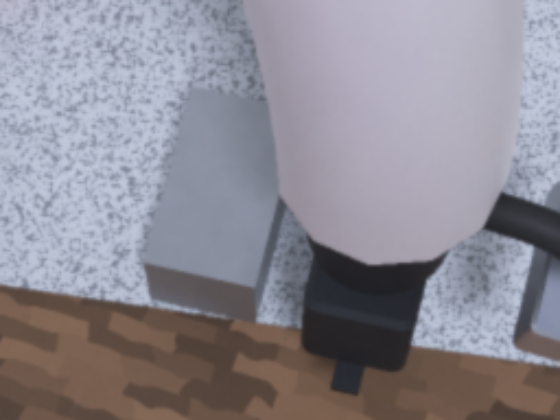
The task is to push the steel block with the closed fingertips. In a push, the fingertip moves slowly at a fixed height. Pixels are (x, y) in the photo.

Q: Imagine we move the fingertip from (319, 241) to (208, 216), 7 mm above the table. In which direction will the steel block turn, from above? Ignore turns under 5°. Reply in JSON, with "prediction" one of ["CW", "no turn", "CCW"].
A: {"prediction": "no turn"}
